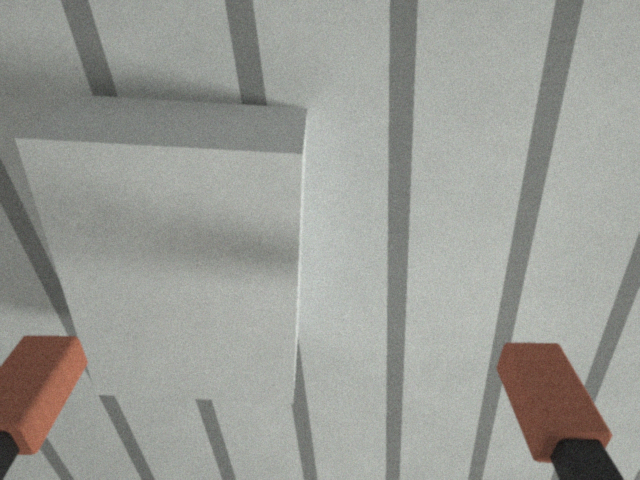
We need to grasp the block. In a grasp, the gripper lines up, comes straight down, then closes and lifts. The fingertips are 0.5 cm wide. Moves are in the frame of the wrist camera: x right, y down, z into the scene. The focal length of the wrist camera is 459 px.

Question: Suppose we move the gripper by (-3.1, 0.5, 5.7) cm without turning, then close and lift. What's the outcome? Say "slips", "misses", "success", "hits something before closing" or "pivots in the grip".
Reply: success

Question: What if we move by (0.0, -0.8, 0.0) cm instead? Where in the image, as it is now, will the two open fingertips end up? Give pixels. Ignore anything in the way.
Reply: (84, 309) and (498, 315)

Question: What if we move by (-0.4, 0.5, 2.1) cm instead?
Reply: (114, 351) and (449, 356)

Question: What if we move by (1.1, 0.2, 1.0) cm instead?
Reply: (157, 347) and (529, 353)

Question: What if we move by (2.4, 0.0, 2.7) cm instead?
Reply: (234, 323) and (551, 328)

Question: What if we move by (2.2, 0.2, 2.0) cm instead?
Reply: (220, 339) and (558, 344)

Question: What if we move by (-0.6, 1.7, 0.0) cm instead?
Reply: (54, 435) and (468, 441)

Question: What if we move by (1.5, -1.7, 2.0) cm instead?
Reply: (189, 255) and (527, 260)
